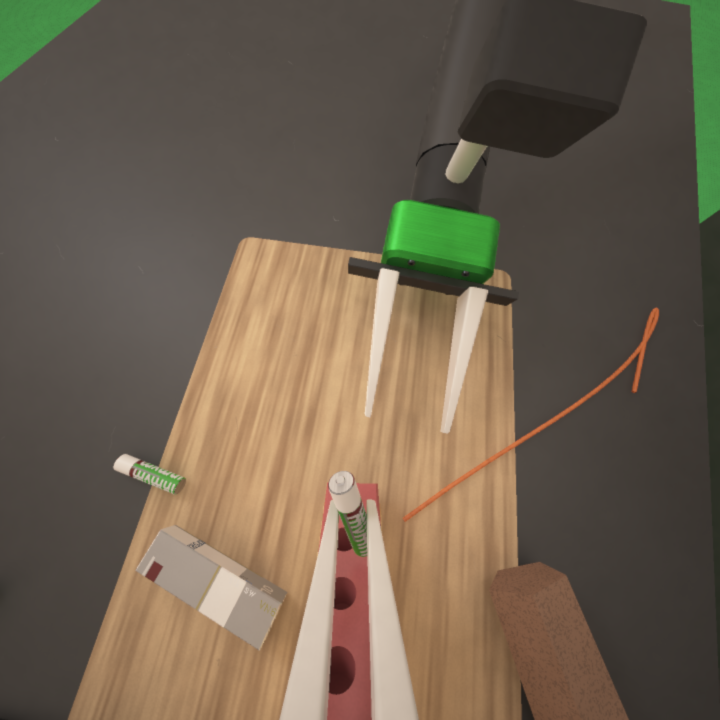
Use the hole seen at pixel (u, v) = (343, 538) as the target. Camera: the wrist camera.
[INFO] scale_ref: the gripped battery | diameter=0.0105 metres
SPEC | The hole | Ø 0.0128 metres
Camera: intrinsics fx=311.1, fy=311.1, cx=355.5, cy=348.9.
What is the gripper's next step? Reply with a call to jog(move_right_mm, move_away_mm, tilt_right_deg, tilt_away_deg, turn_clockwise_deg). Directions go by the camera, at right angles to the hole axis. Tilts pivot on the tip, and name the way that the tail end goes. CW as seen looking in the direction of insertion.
jog(-9.6, 10.1, 13, 9, 0)
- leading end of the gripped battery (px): x=364, y=544
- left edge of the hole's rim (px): x=330, y=538
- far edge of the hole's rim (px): x=344, y=527
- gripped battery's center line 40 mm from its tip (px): x=343, y=488
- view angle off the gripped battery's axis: 30 deg
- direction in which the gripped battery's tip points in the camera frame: [0.21, 0.85, 0.48]
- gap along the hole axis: 10 mm
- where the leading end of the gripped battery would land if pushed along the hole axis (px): x=363, y=559
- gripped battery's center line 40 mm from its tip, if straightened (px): x=366, y=474
